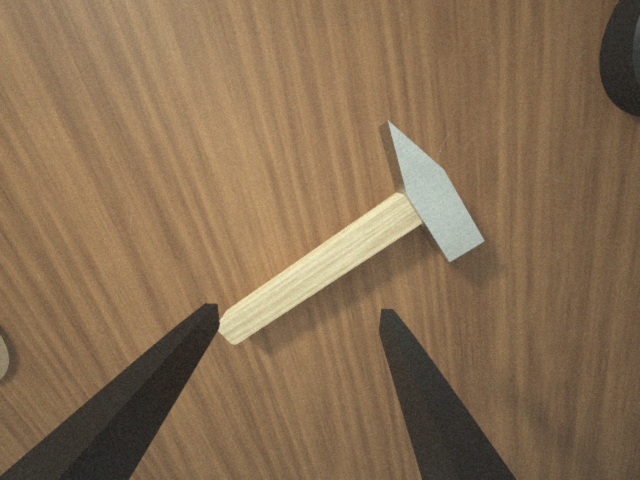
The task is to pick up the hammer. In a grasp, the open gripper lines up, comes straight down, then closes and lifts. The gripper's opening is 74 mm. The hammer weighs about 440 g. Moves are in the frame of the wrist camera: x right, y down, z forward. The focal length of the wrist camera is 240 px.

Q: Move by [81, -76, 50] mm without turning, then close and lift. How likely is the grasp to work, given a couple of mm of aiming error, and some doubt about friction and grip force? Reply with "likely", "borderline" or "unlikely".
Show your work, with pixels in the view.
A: Open fingertips: [371, 177] and [482, 180]
Their height above the table: 12 mm
Way in: clear.
The fingers overlap it by 14 mm from their tips.
Width at the pads: 35 mm
Once gripped, the pads press on it about 10° from head-on.
Weight: about 440 g
Center of mass: [415, 209], 20 mm horizontally from the middle of where it's gripped
The pads can hold that.
Answer: likely

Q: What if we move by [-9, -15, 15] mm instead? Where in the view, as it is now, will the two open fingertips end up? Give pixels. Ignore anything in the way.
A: [212, 276] and [354, 280]

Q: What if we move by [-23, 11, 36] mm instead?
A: [206, 313] and [327, 317]

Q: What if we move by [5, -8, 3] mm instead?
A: [231, 294] and [387, 299]

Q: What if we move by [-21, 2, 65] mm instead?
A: [227, 289] and [328, 292]
